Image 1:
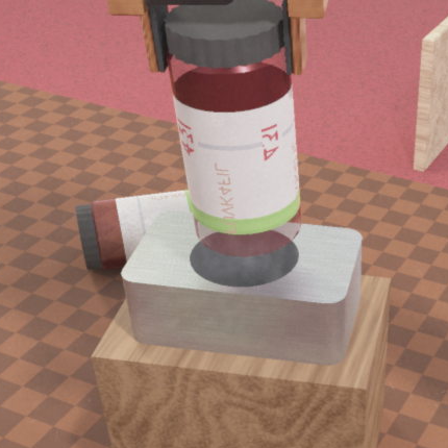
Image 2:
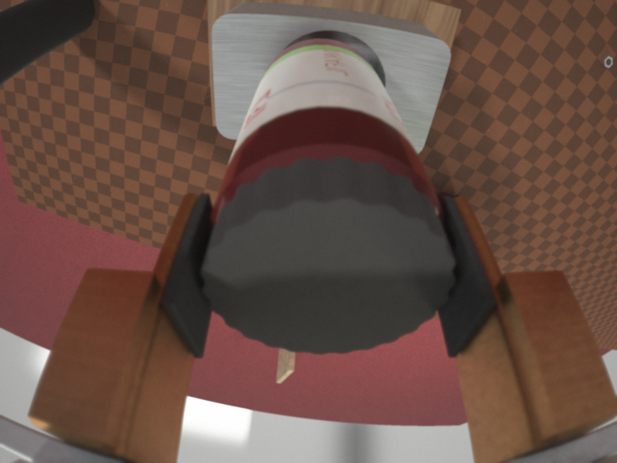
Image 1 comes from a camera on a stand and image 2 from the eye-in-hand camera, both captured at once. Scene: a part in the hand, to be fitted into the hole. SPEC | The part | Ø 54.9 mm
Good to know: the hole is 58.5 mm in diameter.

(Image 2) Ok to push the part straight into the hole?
No. Move the part 3.8 mm right and 2.1 mm away from the camera. Then slide it straight in.
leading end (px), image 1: (249, 228)
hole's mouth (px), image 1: (244, 255)
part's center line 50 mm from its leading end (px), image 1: (238, 140)
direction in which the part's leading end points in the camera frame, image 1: [0.01, 0.73, 0.68]
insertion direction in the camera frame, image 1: [-0.03, 0.75, 0.66]
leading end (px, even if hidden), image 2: (320, 95)
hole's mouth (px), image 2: (328, 85)
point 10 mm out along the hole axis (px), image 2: (328, 92)
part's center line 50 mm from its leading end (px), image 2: (322, 148)
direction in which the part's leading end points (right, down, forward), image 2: [0.01, -0.69, 0.72]
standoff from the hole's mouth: 18.5 mm
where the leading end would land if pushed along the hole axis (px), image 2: (320, 81)
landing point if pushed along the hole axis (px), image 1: (251, 258)

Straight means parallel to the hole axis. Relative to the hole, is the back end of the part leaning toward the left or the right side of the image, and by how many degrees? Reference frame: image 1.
Toward the left side, 2 degrees

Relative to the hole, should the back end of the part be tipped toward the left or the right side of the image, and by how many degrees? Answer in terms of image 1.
Toward the right side, 2 degrees

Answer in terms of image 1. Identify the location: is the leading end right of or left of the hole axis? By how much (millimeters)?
right, 3.4 mm
